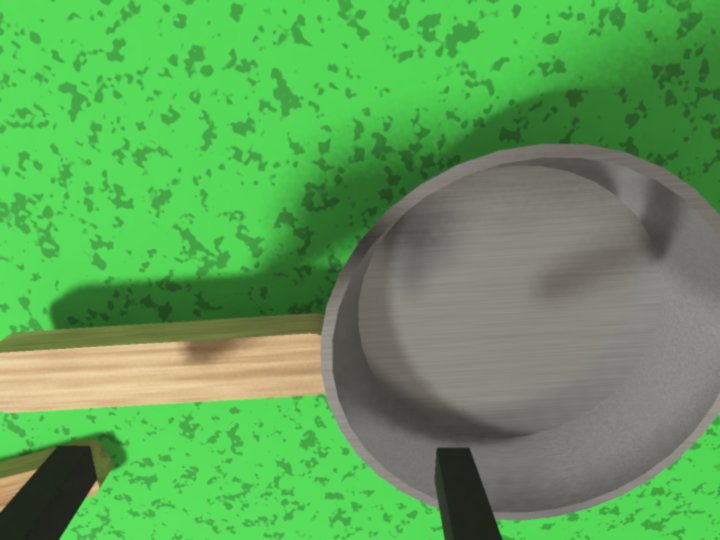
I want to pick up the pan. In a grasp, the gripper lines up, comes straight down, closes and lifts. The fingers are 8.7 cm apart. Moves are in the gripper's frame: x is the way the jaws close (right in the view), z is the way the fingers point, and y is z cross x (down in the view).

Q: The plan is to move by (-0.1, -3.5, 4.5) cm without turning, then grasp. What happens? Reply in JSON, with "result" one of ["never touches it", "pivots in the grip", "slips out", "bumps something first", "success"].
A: {"result": "pivots in the grip"}
